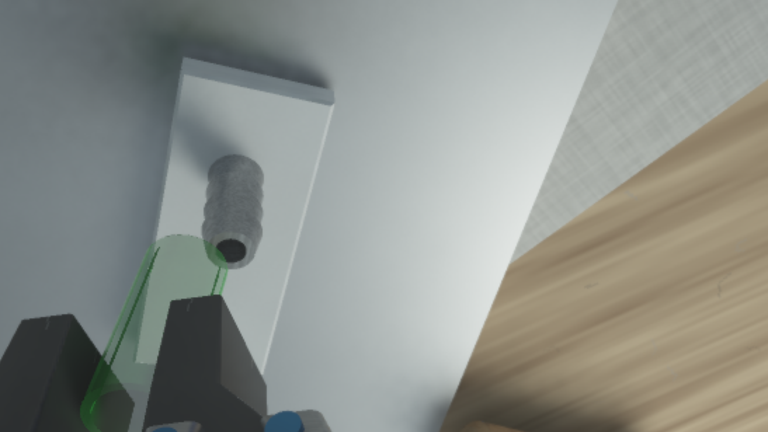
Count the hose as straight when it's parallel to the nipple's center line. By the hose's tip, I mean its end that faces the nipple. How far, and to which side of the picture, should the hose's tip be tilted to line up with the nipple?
7° to the left

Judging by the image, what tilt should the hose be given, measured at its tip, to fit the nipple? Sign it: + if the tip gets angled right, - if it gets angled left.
-7°

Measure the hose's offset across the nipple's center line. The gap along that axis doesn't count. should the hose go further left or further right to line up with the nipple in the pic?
further right

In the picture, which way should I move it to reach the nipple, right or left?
right

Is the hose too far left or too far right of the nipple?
left
